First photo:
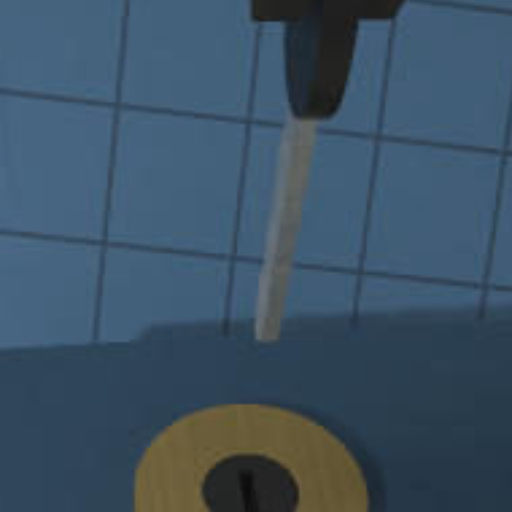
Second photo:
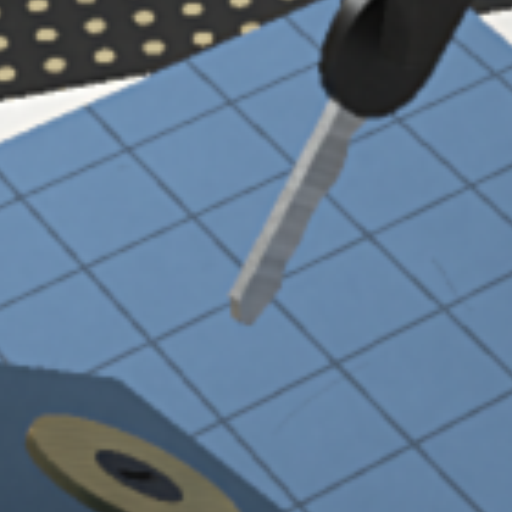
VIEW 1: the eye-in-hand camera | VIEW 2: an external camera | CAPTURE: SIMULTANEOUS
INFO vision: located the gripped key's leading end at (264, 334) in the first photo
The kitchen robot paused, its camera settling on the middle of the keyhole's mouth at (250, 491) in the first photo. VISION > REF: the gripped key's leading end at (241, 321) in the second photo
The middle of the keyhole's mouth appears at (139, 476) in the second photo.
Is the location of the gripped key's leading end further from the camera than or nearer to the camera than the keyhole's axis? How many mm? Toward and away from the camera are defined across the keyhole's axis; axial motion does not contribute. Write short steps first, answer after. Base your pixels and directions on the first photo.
The first photo: tip at (264, 334), keyhole at (250, 491)
The second photo: tip at (241, 321), keyhole at (139, 476)
Let g be the gap along the axis, d the offset away from the first photo's camera, and s the offset to the right in the first photo
s ≈ -1.7 mm
In the first photo it looks 18.8 mm out along the axis: 0.62 g + 0.79 d + 0.01 s = 18.8
In the second photo it looks 24.7 mm out along the axis: 0.95 g + 0.19 d - 0.24 s = 24.7
Solving: g = 24.7 mm, d = 4.4 mm
So: 4.4 mm further

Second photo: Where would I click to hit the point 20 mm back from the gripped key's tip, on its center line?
(309, 189)

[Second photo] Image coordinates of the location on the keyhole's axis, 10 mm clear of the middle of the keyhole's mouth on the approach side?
(171, 413)

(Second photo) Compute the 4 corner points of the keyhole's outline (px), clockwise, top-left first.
(115, 470), (151, 472), (162, 482), (126, 479)

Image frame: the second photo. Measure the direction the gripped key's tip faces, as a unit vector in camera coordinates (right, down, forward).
[-0.47, 0.83, 0.29]

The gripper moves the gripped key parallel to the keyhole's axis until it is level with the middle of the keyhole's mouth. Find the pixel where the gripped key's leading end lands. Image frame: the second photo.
(160, 476)

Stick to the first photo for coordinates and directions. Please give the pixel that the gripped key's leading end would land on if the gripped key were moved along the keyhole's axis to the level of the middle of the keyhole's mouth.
(243, 464)

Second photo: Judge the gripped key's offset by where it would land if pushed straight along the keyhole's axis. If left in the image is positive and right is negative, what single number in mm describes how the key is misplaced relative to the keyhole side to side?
-2.5 mm

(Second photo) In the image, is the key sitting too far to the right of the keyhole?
Yes
